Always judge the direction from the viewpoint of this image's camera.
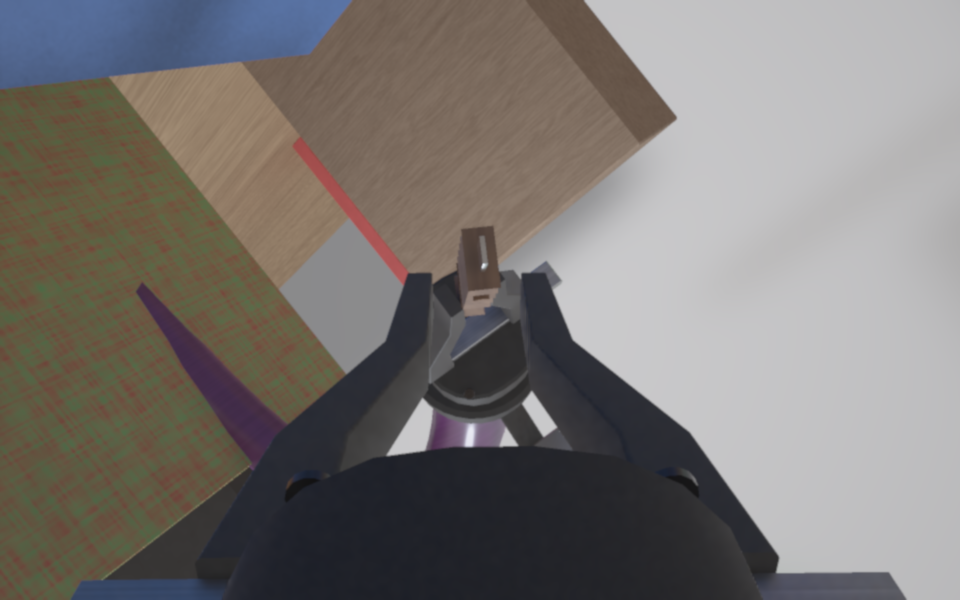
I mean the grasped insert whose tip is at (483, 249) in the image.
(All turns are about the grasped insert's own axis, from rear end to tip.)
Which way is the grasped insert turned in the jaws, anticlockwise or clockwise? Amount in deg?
29° clockwise
